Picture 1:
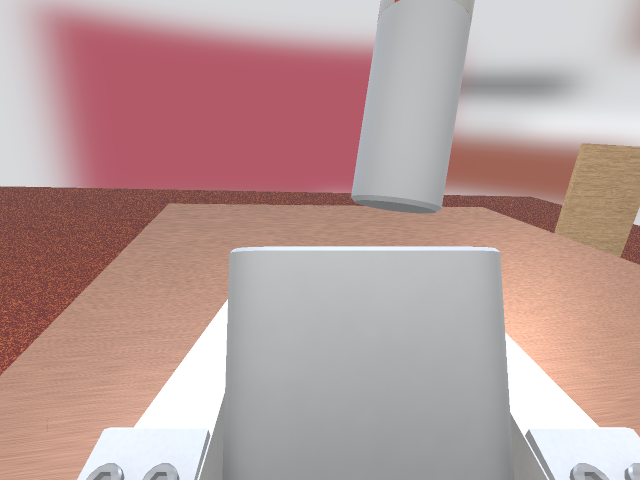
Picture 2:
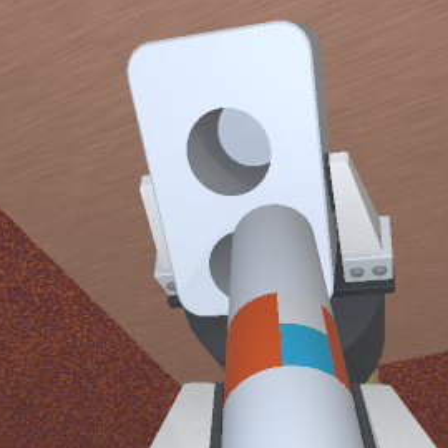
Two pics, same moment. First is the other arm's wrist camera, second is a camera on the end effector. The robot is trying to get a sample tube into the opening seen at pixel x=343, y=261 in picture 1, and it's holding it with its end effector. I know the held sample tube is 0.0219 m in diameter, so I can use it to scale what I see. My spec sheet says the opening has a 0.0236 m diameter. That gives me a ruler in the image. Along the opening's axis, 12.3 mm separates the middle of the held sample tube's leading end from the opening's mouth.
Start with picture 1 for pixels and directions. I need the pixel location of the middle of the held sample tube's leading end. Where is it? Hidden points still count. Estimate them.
(394, 207)

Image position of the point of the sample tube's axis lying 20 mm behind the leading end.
(406, 126)

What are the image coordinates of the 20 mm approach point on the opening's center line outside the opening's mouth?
(343, 198)

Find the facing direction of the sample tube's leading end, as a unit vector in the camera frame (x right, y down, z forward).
[-0.15, 0.99, 0.02]

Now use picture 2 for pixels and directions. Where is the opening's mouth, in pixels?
(228, 153)

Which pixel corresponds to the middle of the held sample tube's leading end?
(273, 241)

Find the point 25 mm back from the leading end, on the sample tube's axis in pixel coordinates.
(277, 289)

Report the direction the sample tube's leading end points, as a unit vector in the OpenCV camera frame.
[-0.03, -0.55, 0.83]

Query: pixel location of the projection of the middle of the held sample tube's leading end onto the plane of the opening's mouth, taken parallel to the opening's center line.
(278, 227)

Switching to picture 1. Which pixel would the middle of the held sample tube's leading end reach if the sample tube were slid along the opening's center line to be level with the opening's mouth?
(395, 256)

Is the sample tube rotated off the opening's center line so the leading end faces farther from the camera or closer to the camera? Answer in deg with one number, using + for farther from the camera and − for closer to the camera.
7

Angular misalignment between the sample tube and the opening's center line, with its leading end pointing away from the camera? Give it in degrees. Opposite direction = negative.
7

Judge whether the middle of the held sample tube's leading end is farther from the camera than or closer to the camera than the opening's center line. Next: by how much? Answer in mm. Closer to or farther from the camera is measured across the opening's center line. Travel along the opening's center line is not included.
20.3 mm closer

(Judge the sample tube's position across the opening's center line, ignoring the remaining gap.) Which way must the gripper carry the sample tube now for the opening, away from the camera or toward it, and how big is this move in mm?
Away from the camera, 20.3 mm.

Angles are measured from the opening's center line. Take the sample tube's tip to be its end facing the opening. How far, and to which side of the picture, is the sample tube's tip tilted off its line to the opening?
10° to the left

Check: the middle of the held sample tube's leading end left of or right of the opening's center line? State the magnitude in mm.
14.0 mm right

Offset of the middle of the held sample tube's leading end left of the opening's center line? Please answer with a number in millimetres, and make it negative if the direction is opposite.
-14.0
